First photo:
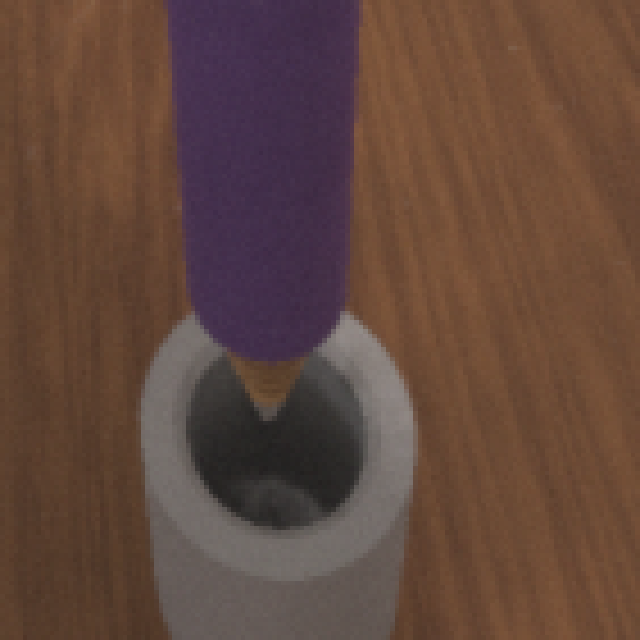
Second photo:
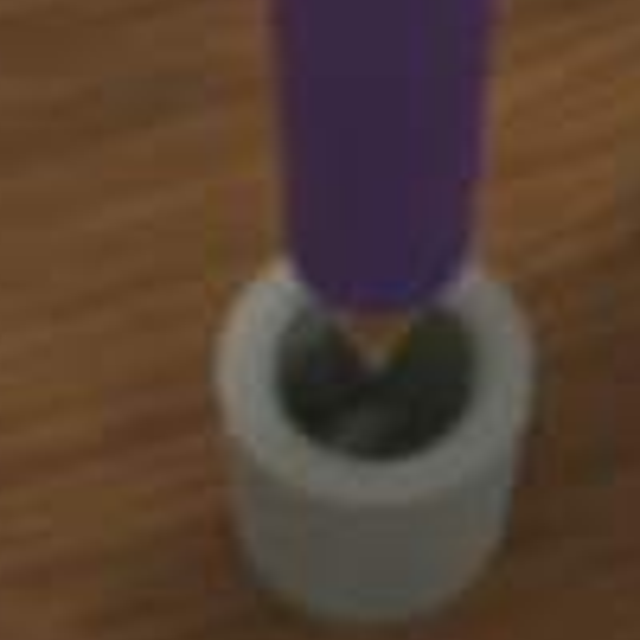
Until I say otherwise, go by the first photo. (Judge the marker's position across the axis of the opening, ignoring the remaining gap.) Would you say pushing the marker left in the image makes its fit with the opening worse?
Yes
